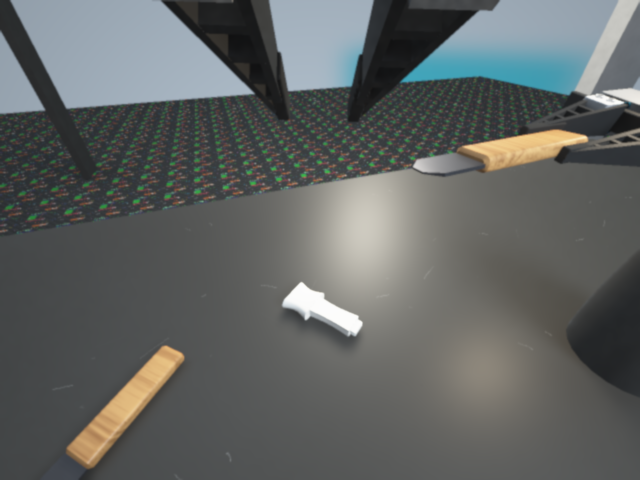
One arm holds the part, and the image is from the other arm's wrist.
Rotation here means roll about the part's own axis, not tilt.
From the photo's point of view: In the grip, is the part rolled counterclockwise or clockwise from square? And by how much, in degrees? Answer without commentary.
Counterclockwise, 11.2 degrees
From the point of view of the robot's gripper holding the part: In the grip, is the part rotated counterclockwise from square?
No
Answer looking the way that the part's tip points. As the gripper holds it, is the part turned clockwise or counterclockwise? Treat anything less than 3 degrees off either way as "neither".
Clockwise
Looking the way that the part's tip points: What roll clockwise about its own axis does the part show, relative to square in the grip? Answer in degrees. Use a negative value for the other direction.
+11.2
